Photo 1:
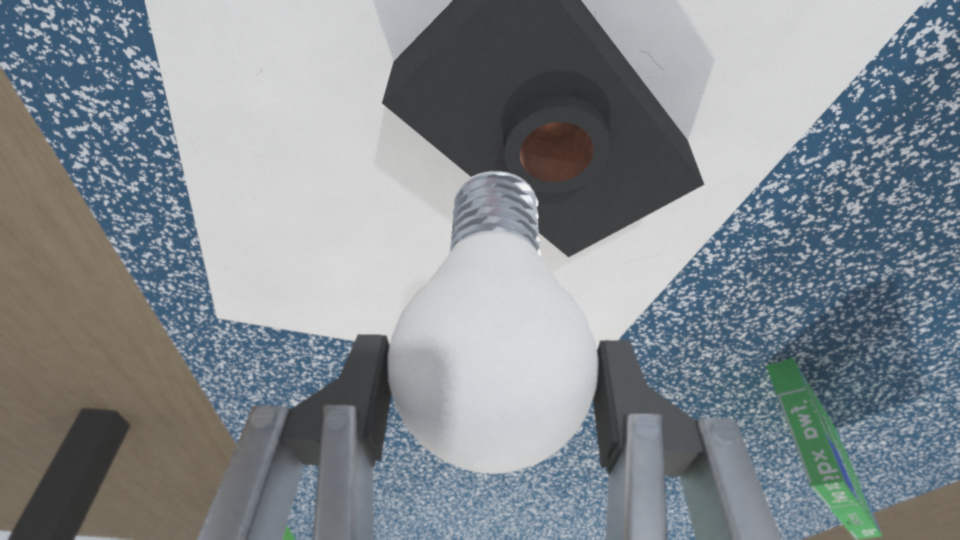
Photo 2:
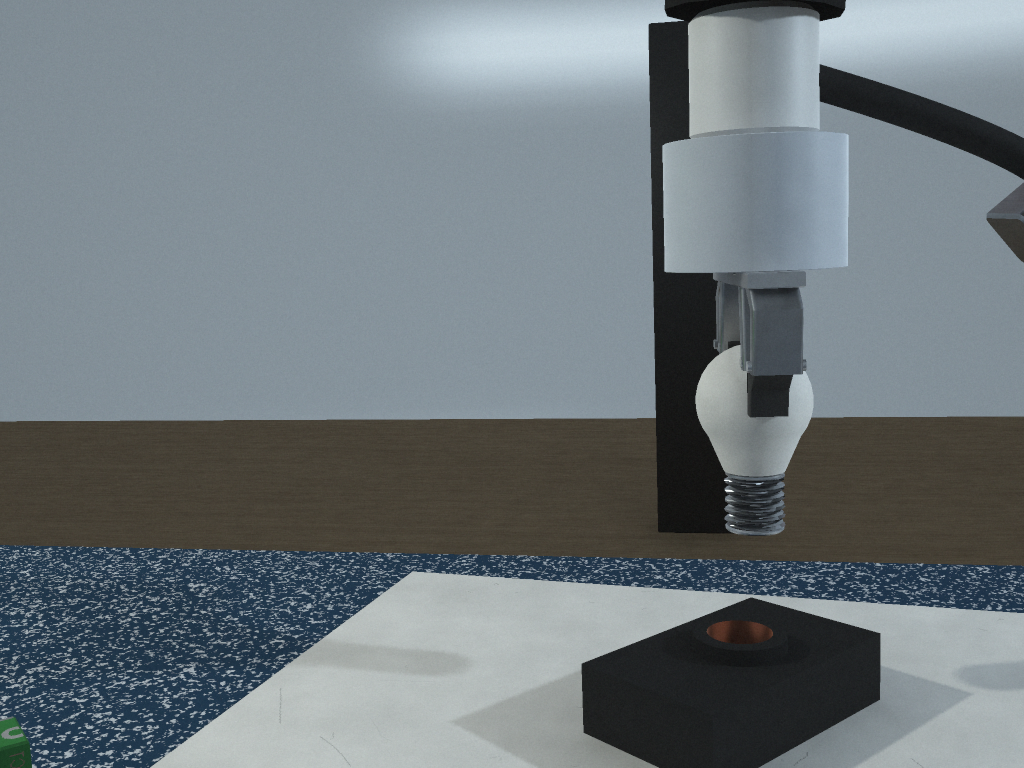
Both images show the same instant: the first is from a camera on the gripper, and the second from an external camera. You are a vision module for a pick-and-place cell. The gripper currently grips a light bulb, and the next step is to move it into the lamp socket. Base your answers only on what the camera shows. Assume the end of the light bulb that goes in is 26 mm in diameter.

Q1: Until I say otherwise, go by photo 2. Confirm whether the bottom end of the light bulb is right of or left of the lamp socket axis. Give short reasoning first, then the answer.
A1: Leading end at [754, 528], lamp socket at [739, 631]
Gap along the axis ≈ 38.0 mm
Pushed straight in, it lands at [755, 613]
Its miss has a component of 15.8 px right
Scale that way ≈ 2.4 px/mm
Offset = 15.8 / 2.4 = 6.6 mm
=> Right
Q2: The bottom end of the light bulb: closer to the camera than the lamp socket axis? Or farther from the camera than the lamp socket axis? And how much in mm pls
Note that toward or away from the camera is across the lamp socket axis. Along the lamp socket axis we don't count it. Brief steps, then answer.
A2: Photo 2: leading end at [754, 528], lamp socket at [739, 631]
Photo 1: leading end at [495, 201], lamp socket at [556, 153]
Let g be the gap along the axis, d the offset away from photo 2's camera, and s the offset to the right in photo 2
s ≈ 6.6 mm
In photo 2 it looks 43.8 mm out along the axis: 0.94 g + 0.35 d = 43.8
In photo 1 it looks -19.9 mm across the axis (right is positive): -0.94 d + 0.34 s = -19.9
Solving: g = 37.8 mm, d = 23.6 mm
=> 23.6 mm farther
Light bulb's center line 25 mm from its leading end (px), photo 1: [494, 263]
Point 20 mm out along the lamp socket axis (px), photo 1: [560, 189]
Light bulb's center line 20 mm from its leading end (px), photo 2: [754, 483]
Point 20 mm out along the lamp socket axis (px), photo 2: [739, 585]
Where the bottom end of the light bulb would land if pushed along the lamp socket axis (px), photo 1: [497, 129]
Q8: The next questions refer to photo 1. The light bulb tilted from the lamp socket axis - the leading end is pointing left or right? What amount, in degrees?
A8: 0°
